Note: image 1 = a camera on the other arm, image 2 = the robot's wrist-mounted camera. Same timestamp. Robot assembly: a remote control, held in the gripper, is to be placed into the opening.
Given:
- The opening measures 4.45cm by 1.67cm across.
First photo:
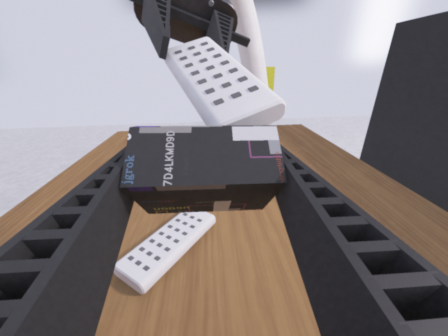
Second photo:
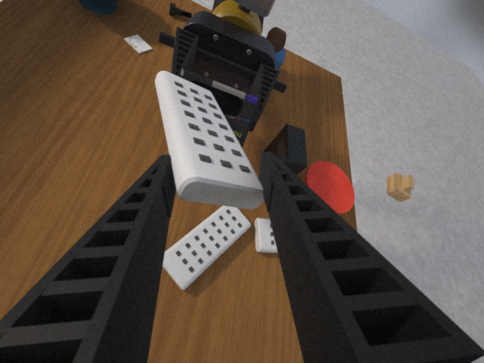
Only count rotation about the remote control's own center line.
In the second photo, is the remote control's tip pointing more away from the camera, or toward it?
Away
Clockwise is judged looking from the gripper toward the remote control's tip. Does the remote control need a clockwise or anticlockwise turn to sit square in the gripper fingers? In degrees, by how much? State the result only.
Anticlockwise, 30°
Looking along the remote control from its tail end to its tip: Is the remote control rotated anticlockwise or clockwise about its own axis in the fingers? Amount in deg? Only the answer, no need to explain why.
Clockwise, 30°
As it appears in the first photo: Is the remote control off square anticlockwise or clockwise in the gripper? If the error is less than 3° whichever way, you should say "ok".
Anticlockwise
